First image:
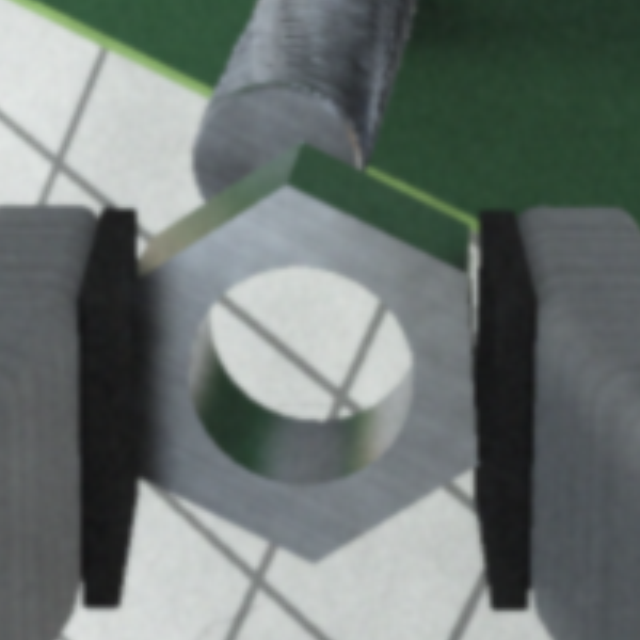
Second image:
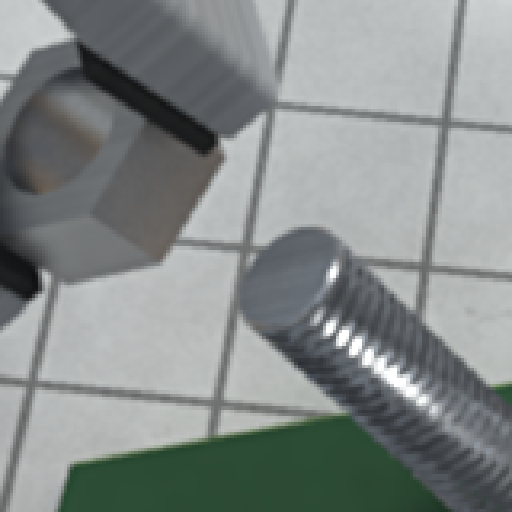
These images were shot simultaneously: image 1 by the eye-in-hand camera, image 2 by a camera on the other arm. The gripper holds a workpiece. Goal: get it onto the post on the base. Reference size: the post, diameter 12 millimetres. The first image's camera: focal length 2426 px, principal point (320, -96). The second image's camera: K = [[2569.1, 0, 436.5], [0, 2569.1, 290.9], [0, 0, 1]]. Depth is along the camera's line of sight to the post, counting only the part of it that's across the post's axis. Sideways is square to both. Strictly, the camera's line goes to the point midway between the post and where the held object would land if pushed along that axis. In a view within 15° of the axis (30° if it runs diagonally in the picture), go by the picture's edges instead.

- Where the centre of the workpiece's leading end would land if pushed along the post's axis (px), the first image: (348, 211)
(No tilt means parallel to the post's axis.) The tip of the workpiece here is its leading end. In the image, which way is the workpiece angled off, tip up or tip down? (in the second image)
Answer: Tip up
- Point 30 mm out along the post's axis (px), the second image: (84, 86)
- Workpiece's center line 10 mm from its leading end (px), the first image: (300, 375)
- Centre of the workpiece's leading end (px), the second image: (133, 182)
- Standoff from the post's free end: 16.5 mm
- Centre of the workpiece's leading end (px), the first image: (315, 319)
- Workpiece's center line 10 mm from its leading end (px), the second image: (60, 130)
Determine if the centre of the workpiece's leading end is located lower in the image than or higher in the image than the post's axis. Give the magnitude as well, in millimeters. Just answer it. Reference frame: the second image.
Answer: Lower, 3.3 mm
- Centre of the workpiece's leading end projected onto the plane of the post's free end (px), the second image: (240, 280)
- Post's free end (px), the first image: (275, 166)
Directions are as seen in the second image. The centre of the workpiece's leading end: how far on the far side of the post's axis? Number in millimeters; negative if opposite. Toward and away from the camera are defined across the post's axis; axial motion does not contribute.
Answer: 4.6
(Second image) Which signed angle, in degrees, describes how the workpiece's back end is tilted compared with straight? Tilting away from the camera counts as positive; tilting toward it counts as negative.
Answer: -5°
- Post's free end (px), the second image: (286, 275)
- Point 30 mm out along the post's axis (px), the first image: (194, 370)
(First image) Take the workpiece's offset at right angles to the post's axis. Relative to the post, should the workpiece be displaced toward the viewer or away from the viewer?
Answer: Toward the viewer
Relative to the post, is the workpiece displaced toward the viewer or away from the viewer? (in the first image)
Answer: Away from the viewer
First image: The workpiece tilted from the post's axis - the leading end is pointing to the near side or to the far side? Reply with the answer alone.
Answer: Far side
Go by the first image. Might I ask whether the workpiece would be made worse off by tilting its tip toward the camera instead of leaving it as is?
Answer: No
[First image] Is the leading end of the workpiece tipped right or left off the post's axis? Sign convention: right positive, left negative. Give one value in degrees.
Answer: -1
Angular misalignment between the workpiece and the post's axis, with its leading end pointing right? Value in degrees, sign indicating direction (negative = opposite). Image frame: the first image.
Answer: -1
